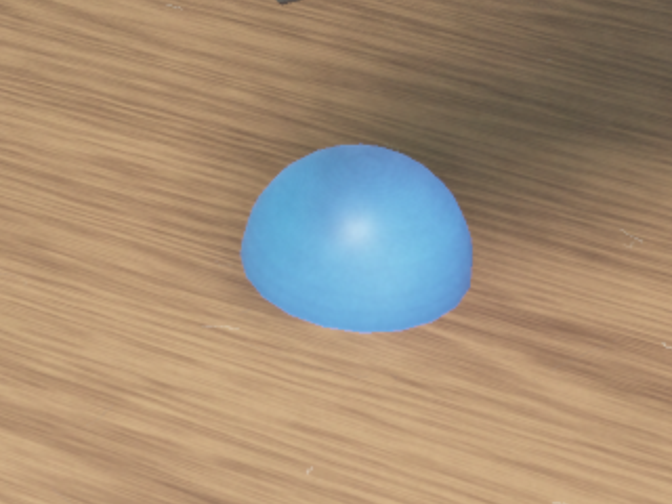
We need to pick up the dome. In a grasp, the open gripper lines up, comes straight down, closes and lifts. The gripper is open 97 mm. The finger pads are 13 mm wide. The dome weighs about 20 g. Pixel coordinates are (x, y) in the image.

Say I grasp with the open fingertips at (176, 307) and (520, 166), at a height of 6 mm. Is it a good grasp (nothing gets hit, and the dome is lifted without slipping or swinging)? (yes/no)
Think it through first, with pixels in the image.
Way in: clear.
The fingers overlap it by 19 mm from their tips.
Width at the pads: 47 mm
Once gripped, the pads press on it about 20° from head-on.
Weight: about 20 g
Center of mass: (359, 224), 1 mm horizontally from the middle of where it's gripped
The pads can hold that.
Answer: yes
